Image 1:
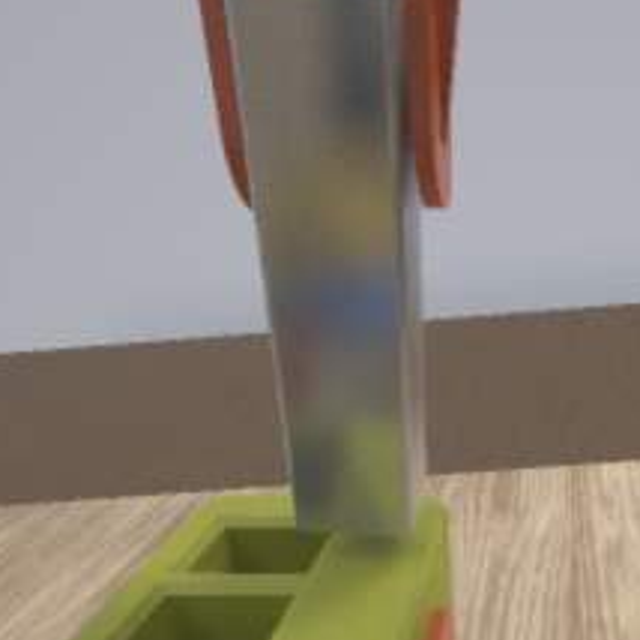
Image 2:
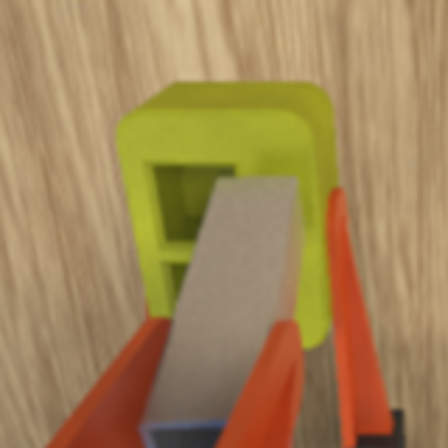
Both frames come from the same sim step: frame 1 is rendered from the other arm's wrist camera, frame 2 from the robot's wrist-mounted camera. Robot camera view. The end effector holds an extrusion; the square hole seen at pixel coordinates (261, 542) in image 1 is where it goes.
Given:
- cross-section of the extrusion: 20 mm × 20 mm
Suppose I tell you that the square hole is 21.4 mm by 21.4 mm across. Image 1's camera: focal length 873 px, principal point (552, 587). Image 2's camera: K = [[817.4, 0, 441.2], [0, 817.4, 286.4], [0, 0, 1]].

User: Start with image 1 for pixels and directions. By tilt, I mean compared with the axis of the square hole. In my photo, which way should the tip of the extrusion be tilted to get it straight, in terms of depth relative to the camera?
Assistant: Toward the camera
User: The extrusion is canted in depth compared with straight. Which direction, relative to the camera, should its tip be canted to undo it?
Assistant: Toward the camera
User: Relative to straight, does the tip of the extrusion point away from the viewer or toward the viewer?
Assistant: away
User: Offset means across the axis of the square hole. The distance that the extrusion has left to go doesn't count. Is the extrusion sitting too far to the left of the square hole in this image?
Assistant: No
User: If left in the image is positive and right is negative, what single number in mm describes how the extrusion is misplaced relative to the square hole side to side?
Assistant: -19 mm
